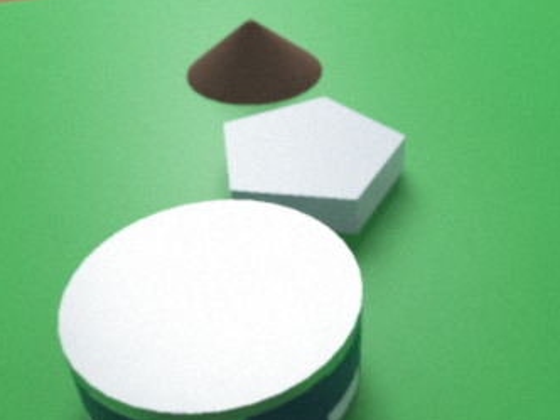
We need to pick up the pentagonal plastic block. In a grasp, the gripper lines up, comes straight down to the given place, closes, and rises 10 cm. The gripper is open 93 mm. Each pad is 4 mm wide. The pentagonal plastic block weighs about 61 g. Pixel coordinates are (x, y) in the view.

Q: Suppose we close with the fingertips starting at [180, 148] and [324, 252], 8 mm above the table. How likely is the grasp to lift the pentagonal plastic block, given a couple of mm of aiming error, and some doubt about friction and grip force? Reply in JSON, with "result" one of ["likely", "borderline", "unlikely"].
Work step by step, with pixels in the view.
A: Way in: clear.
The fingers overlap it by 9 mm from their tips.
They meet a corner or a slope.
That's too steep for friction to hold.
Answer: {"result": "unlikely"}
